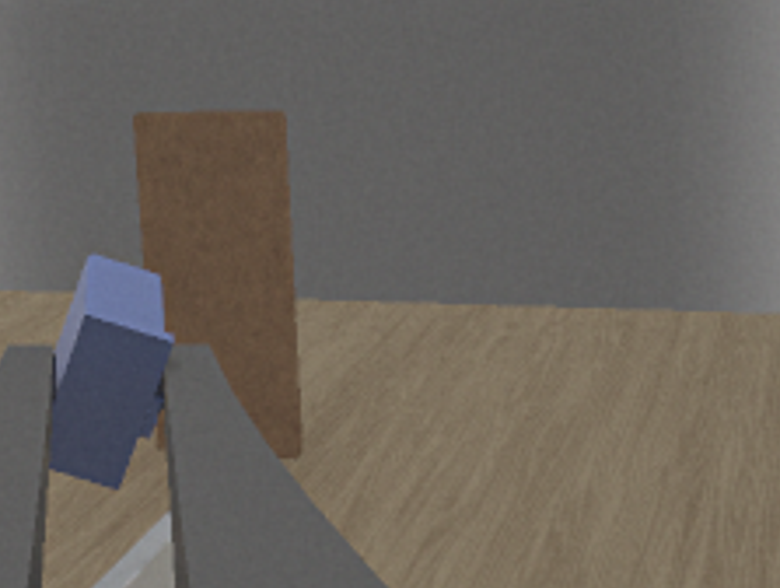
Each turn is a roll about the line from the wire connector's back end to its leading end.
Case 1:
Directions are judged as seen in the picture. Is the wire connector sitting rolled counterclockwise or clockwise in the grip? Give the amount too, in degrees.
Clockwise, 19 deg
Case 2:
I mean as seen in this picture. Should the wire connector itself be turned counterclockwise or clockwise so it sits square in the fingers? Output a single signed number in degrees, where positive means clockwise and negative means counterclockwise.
-19
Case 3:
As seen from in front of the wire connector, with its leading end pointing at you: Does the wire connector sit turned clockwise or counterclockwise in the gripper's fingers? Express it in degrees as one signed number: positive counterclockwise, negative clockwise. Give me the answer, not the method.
19
